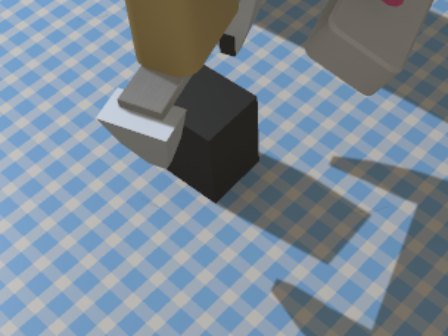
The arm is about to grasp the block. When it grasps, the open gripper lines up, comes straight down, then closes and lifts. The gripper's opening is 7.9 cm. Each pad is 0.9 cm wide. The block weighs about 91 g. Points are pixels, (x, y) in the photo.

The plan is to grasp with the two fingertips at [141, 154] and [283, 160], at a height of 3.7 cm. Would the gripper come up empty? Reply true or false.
true
